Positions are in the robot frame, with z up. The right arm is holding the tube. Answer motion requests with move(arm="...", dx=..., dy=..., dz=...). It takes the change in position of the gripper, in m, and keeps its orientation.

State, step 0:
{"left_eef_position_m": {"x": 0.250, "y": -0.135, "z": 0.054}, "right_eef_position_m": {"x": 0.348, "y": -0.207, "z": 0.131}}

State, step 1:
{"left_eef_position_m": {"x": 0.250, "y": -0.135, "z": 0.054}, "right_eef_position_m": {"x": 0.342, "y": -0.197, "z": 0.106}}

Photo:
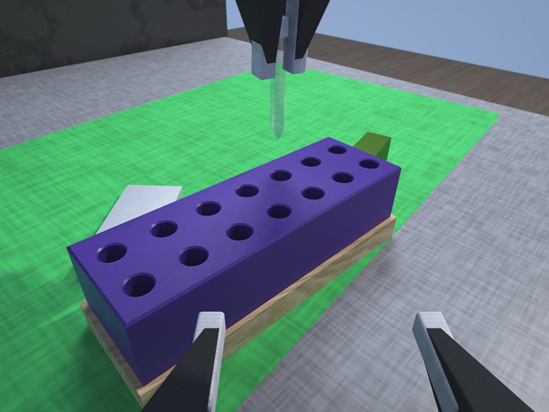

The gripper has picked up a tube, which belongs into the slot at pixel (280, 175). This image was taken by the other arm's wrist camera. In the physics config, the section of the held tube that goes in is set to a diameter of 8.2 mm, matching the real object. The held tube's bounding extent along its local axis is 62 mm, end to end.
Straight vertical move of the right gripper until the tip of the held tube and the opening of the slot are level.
move(arm="right", dx=0.000, dy=0.000, dz=-0.017)
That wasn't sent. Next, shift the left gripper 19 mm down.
move(arm="left", dx=0.000, dy=0.000, dz=-0.019)
